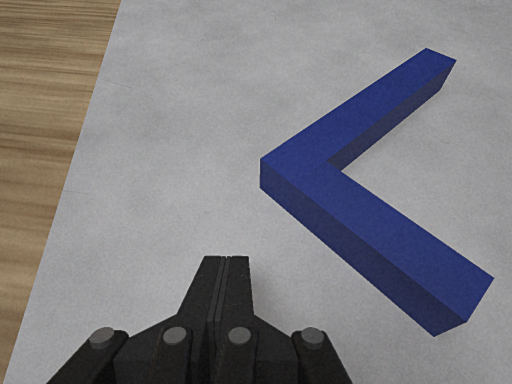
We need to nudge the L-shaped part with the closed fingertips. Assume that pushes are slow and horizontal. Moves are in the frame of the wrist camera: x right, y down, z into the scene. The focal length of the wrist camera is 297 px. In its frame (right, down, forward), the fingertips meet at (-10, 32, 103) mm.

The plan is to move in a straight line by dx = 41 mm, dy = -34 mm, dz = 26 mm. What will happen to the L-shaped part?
It slides along with almost no turn.
